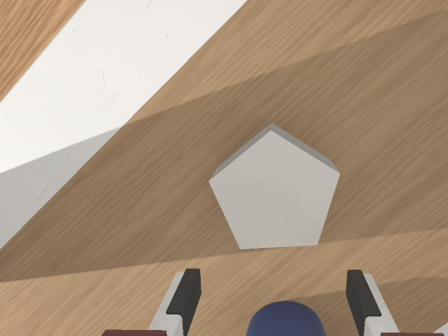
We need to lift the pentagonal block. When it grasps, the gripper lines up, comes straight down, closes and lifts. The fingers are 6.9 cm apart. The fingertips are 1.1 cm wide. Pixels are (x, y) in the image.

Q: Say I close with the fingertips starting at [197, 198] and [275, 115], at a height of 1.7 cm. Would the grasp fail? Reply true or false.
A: false
